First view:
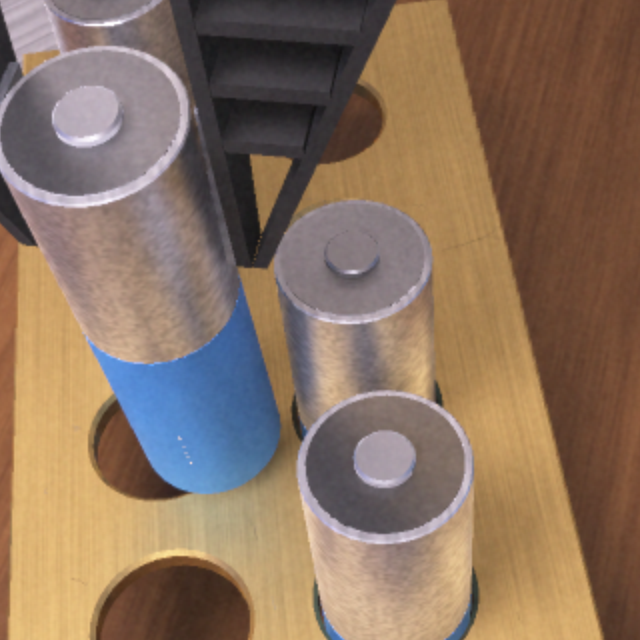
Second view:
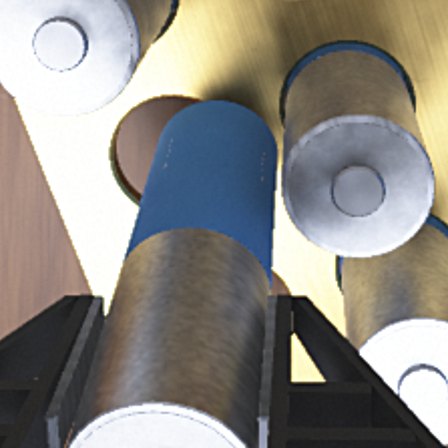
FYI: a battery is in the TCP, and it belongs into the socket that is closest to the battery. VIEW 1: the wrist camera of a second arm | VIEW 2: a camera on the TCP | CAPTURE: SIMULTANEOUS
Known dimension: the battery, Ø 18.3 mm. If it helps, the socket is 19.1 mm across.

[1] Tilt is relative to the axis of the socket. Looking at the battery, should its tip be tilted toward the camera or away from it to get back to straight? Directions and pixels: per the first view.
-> toward

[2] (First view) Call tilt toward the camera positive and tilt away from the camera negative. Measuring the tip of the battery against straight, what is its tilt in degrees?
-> -5.7°

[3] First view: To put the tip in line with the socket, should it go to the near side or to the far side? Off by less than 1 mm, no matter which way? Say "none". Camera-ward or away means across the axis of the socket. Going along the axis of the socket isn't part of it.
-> far side

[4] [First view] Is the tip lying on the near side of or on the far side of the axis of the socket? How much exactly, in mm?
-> 2 mm to the near side

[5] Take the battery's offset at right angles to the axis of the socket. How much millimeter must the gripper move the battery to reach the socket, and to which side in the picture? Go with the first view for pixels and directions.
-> 6 mm to the left

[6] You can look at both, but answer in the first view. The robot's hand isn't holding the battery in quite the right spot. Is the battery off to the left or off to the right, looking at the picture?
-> It's off to the right.

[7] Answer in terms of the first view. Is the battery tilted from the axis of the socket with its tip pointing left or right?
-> right

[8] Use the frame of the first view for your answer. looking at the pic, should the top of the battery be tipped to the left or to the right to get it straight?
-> right

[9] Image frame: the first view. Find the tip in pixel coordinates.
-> (212, 431)

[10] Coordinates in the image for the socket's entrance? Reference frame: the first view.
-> (163, 434)

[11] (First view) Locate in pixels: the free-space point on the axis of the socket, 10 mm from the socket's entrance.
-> (149, 393)

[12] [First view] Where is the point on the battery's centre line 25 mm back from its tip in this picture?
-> (175, 338)

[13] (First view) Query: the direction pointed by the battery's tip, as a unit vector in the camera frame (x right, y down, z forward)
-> [0.09, 0.48, 0.88]

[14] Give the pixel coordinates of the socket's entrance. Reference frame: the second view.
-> (174, 157)

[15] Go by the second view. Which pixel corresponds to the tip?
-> (217, 154)

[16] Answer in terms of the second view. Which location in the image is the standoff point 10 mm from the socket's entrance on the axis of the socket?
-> (165, 182)

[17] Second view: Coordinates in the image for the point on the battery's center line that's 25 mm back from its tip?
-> (202, 245)

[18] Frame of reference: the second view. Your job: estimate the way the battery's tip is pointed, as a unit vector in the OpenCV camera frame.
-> [0.06, -0.35, 0.94]

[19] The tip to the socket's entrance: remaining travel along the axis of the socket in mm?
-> 1 mm

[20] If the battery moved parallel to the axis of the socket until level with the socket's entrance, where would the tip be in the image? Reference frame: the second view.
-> (218, 152)

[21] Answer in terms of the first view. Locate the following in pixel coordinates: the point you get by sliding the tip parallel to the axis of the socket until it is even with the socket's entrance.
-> (213, 435)

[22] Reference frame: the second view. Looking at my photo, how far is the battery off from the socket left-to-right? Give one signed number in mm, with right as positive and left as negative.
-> +6 mm

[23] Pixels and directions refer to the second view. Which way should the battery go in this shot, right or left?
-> It should go left.
